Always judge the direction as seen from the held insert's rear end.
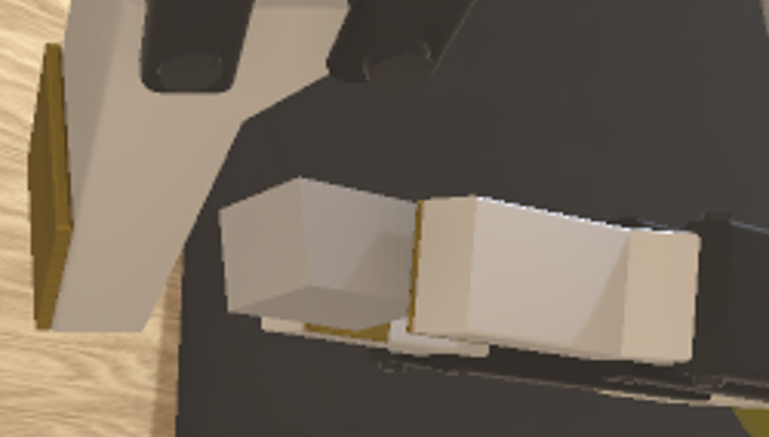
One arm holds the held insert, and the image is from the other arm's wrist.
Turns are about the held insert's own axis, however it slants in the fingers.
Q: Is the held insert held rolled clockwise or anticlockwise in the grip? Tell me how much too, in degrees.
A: 14 deg clockwise
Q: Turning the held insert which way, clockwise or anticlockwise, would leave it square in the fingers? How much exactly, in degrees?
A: 14 deg anticlockwise
